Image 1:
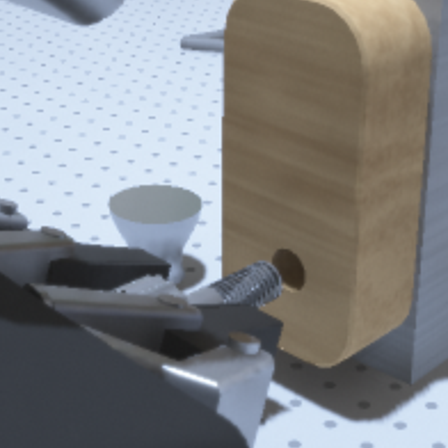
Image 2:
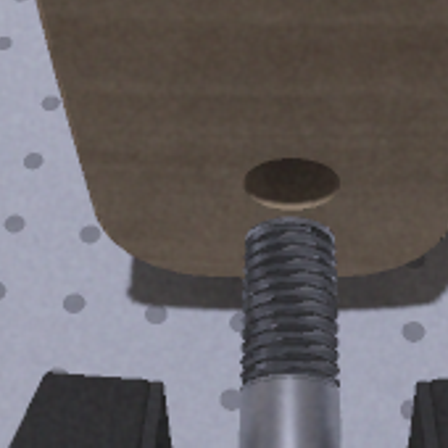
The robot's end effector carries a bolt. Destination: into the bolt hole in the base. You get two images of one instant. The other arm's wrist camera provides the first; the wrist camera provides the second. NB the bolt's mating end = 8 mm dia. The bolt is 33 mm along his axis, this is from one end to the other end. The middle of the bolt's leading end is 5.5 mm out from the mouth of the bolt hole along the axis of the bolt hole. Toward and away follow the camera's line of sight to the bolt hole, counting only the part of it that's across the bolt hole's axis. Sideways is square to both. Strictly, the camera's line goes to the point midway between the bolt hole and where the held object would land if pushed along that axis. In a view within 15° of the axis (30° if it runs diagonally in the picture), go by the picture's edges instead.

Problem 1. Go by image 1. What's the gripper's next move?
It's lined up and straight, so guide it straight in.
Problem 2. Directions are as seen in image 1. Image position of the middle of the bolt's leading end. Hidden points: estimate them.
(268, 279)
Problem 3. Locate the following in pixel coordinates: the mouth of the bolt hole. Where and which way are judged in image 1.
(288, 270)
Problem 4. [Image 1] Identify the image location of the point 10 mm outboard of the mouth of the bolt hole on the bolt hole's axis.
(252, 287)
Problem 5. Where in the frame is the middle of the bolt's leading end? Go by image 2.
(290, 237)
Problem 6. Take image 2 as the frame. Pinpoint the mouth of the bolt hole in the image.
(291, 184)
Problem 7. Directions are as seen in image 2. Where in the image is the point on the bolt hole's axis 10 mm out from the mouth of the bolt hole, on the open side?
(291, 282)
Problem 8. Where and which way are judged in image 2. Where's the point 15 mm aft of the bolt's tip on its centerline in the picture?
(290, 396)
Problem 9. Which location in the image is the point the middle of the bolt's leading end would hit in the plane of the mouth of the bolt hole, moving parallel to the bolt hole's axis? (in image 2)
(290, 185)
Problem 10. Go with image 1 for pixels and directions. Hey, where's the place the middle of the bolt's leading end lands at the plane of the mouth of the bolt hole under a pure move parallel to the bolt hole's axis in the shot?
(288, 270)
